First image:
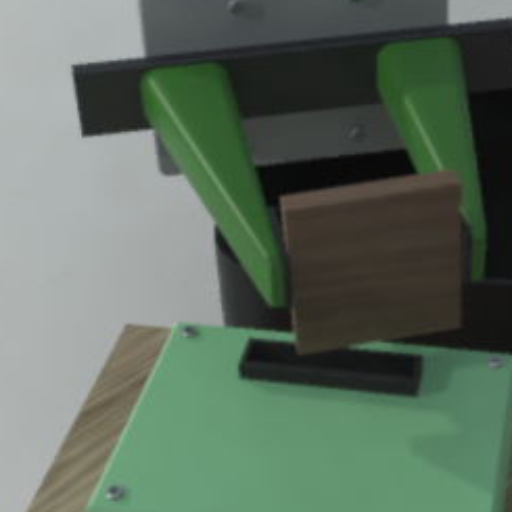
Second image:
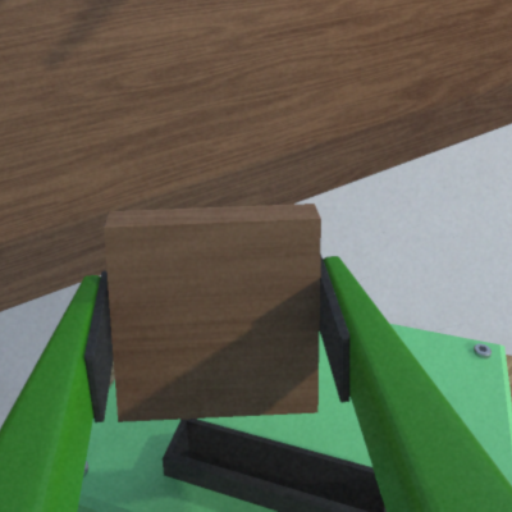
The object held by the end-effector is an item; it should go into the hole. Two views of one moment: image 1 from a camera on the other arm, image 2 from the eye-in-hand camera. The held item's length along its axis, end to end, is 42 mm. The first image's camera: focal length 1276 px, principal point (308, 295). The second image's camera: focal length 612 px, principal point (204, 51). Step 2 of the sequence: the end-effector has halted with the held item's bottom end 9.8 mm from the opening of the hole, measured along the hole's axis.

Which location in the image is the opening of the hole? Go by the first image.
(330, 358)
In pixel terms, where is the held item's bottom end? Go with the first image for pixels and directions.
(377, 334)
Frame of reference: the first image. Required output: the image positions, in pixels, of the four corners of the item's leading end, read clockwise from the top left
(294, 340), (453, 312), (460, 328), (298, 355)
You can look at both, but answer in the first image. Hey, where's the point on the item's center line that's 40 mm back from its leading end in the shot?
(371, 198)
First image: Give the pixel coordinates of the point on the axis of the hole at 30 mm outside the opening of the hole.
(325, 260)
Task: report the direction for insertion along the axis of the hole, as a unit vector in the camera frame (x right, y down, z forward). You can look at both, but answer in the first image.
[0.05, 0.80, 0.60]
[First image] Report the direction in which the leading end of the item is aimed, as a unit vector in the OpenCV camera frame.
[0.07, 0.77, 0.64]
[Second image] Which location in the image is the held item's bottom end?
(217, 406)
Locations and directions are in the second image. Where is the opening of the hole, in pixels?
(276, 464)
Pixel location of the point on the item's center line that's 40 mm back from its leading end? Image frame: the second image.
(212, 226)
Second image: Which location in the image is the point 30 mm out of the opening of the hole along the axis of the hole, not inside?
(272, 337)
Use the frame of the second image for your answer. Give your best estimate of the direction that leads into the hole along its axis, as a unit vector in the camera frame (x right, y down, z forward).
[0.06, 0.96, 0.27]
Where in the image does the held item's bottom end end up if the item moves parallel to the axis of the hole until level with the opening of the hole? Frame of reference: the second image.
(220, 445)
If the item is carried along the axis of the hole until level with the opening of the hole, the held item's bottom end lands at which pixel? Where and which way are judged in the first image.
(378, 365)
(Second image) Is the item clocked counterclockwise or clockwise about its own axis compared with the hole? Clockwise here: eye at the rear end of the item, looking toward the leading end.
Counterclockwise
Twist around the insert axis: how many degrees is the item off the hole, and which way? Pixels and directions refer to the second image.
22°, counterclockwise
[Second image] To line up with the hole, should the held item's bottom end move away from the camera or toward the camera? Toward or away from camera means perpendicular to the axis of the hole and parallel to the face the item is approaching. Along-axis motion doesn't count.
Toward
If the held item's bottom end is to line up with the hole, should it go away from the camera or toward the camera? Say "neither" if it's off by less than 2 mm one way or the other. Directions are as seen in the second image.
Toward
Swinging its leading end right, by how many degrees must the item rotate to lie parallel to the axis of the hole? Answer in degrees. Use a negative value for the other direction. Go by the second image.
+1
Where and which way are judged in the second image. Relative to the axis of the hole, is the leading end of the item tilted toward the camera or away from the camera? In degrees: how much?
Toward, 3°
